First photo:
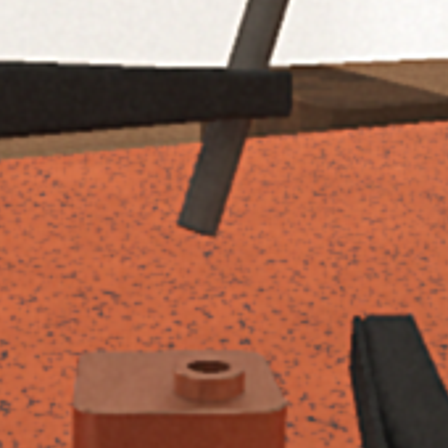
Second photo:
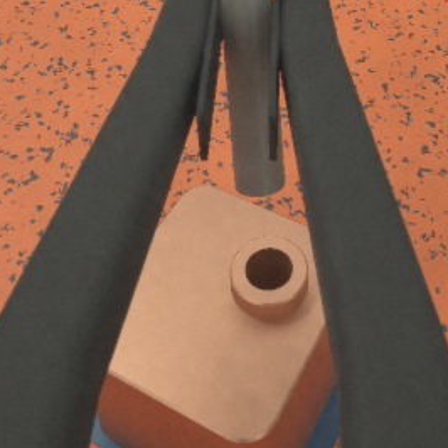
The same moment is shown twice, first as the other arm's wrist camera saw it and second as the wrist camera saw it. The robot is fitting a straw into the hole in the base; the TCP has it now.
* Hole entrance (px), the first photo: (209, 366)
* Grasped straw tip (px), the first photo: (195, 231)
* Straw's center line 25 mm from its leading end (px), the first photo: (226, 133)
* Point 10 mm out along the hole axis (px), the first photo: (210, 327)
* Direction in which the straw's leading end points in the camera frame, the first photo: [-0.30, 0.95, -0.05]
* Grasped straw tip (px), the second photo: (260, 184)
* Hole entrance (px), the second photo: (268, 268)
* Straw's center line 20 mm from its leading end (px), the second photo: (253, 91)
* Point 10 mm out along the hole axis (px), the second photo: (267, 241)
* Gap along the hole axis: 34 mm
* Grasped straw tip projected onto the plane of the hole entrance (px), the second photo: (265, 286)
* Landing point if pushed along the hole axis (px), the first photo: (192, 368)

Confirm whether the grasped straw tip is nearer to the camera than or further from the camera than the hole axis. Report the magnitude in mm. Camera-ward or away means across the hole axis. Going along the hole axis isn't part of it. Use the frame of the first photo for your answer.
2 mm nearer

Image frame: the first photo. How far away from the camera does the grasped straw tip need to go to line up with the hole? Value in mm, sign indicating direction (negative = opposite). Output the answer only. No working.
2

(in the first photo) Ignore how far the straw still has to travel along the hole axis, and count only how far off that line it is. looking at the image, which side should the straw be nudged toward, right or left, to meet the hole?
right

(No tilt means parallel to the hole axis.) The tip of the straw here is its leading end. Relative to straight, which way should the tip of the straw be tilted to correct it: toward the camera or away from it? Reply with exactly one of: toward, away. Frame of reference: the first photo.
away

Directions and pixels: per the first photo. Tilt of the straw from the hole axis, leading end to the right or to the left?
Left

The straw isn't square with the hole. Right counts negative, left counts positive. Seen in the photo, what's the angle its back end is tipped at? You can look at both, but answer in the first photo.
-16°

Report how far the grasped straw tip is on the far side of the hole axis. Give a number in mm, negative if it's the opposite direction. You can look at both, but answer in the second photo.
-4
